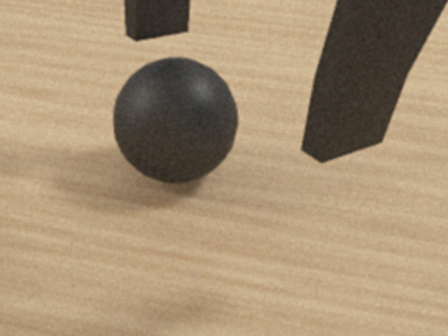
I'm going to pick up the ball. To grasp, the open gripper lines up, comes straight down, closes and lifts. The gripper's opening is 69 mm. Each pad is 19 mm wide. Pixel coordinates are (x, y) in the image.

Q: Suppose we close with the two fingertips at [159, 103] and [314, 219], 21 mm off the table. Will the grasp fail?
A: Yes.
